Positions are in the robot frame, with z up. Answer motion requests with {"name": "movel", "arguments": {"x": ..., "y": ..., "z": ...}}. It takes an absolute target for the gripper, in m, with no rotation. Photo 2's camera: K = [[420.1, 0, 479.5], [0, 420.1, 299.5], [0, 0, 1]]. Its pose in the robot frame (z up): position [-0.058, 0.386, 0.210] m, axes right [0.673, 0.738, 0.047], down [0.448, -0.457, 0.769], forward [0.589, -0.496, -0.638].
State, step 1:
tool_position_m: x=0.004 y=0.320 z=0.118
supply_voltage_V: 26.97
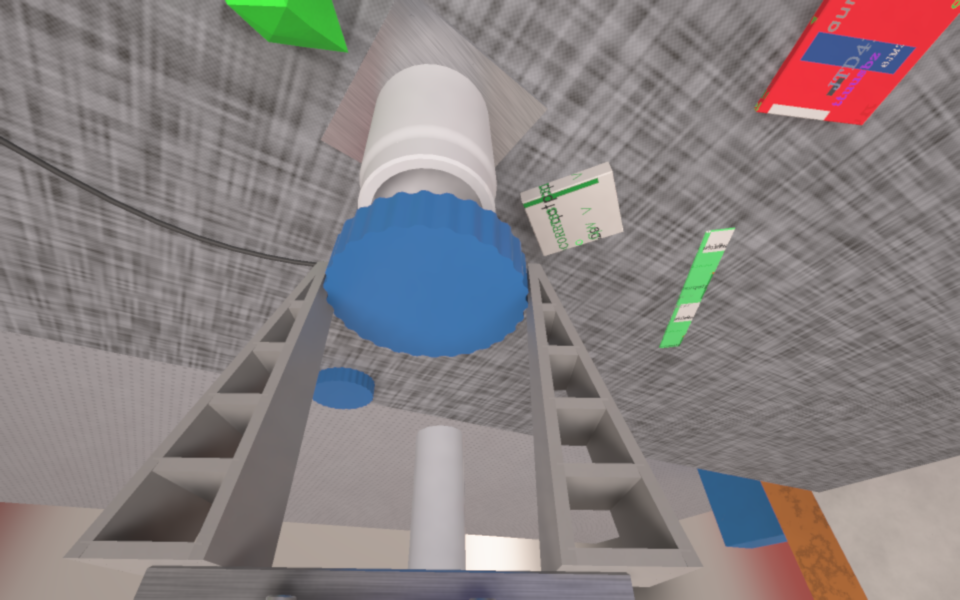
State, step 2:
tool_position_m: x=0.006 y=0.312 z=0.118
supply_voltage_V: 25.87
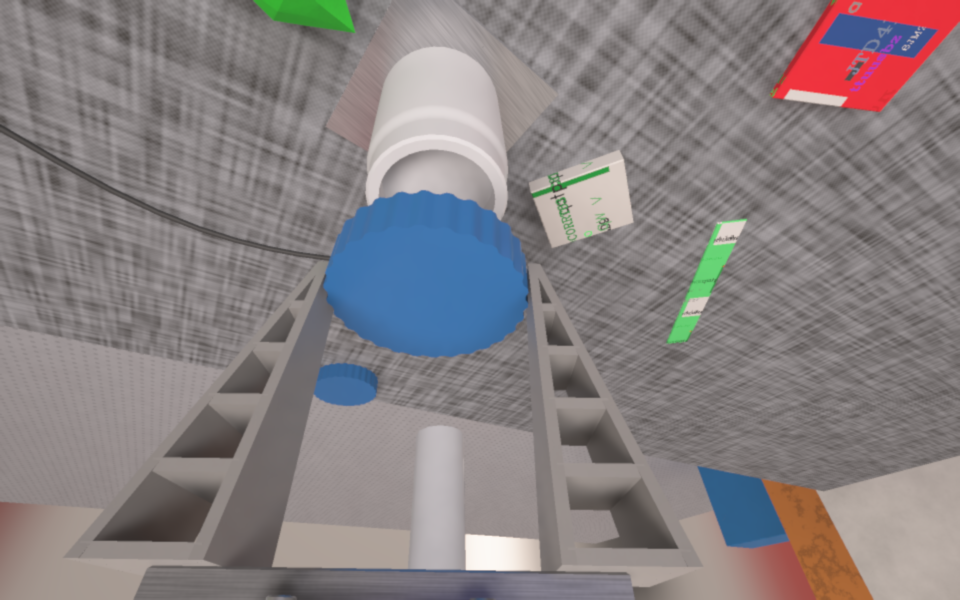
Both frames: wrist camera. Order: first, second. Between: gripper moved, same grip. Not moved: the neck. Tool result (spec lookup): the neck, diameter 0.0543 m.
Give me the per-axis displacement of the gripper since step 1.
x=0.002 y=-0.008 z=0.000
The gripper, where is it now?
x=0.006 y=0.312 z=0.118
